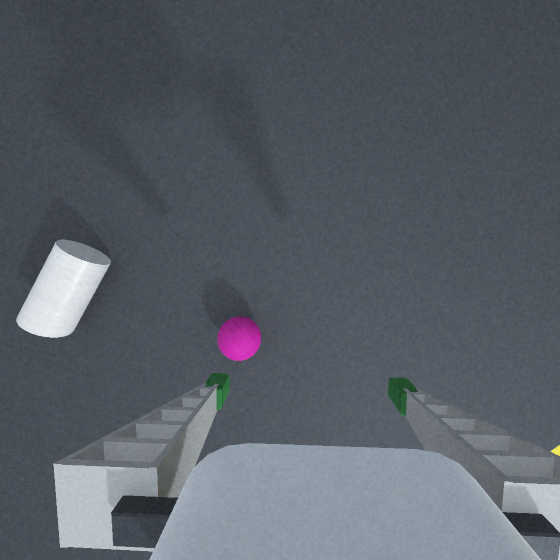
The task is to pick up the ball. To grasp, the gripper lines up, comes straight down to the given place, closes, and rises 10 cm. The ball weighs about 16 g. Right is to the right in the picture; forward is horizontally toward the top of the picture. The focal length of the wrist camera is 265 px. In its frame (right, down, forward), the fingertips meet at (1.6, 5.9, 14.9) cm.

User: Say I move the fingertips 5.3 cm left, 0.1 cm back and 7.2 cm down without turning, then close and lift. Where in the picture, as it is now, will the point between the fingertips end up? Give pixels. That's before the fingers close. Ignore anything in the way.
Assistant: (239, 343)

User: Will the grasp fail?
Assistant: No

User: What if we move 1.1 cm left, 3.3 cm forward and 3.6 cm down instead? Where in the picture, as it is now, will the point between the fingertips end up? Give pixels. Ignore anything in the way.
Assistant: (288, 312)

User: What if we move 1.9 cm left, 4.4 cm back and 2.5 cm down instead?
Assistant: (277, 427)
